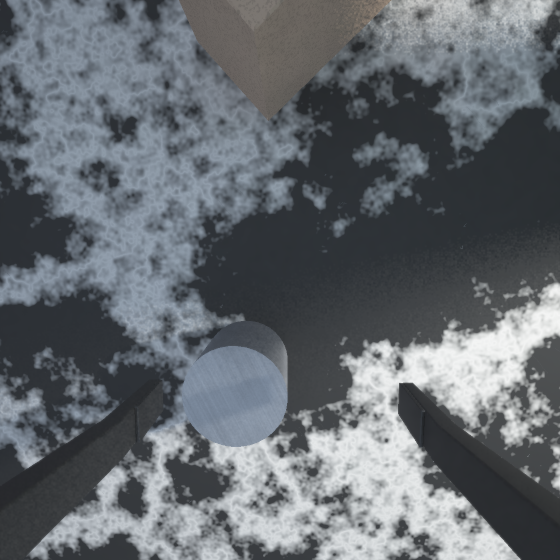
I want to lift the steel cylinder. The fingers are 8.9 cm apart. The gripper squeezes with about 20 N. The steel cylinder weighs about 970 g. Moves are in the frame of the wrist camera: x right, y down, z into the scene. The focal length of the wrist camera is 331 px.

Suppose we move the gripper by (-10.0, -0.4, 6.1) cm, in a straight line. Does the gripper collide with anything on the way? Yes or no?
Yes
